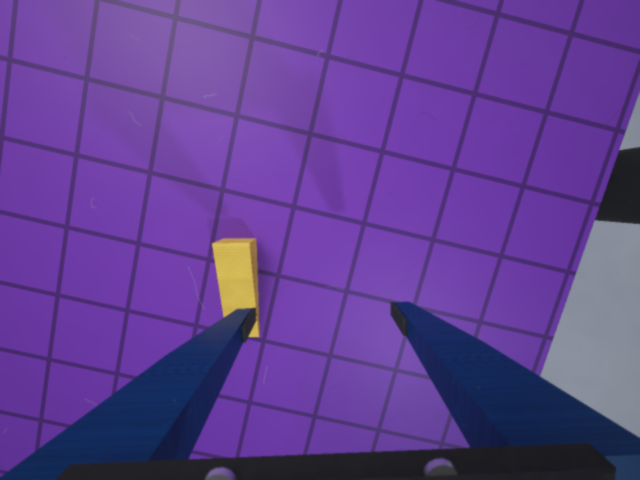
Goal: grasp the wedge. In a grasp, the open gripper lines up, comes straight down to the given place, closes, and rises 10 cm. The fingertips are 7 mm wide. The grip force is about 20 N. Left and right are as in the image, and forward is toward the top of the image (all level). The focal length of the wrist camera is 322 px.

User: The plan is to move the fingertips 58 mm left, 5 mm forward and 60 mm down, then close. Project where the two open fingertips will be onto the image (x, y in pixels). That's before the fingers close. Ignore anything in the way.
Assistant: [185, 273] and [282, 269]

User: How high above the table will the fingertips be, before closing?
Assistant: 14 mm

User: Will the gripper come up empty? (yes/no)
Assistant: no
